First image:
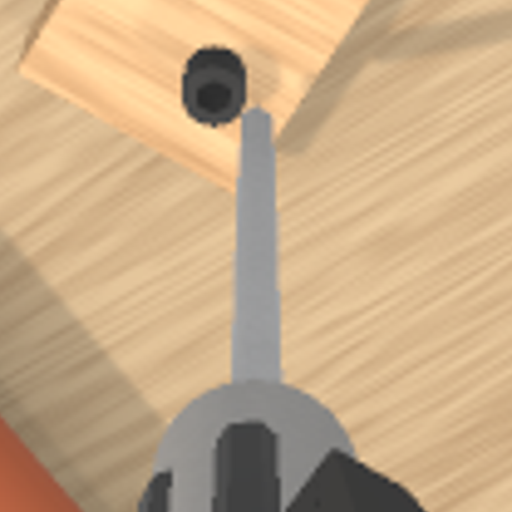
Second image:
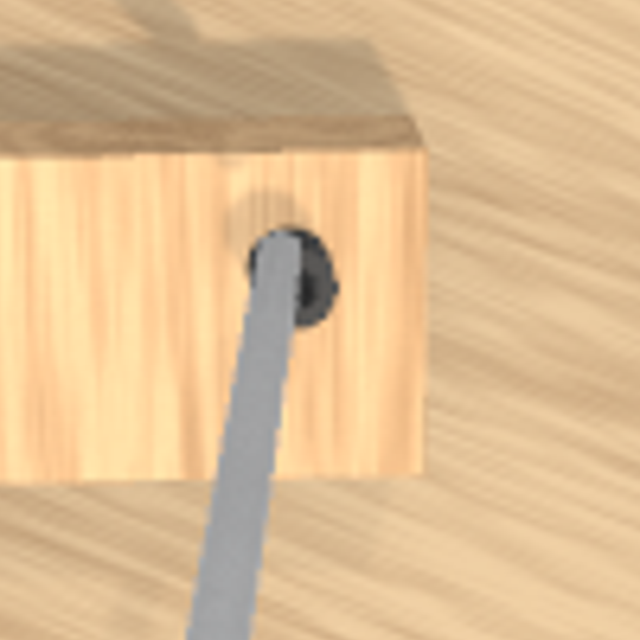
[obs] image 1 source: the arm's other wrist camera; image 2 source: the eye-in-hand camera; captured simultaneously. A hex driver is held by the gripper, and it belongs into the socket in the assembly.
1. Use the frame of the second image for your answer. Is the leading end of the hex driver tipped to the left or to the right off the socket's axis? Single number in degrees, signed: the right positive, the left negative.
9
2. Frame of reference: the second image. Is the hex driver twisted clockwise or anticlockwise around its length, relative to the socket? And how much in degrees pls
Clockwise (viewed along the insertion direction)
Unclear from this view: somewhere between 31° clockwise and 3° anticlockwise. I'd look again from closer, or from another side.
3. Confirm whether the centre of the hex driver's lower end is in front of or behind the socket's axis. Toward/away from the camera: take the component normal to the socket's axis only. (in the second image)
In front
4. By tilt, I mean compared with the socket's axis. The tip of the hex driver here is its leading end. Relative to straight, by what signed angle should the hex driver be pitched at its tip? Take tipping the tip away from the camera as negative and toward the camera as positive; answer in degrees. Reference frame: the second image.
-3°
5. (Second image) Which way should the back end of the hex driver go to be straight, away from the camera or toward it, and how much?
Toward the camera, 3 degrees.
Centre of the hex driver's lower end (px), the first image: x=256, y=122
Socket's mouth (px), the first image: x=213, y=97
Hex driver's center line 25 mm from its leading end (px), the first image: x=256, y=204
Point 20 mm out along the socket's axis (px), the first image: x=209, y=191
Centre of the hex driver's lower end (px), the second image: x=280, y=249
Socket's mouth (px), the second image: x=294, y=289
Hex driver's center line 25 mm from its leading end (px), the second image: x=256, y=402
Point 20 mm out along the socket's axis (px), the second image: x=318, y=387
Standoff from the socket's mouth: 3.2 mm
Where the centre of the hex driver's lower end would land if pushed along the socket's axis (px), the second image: x=277, y=235
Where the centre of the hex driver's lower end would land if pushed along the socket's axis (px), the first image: x=256, y=108
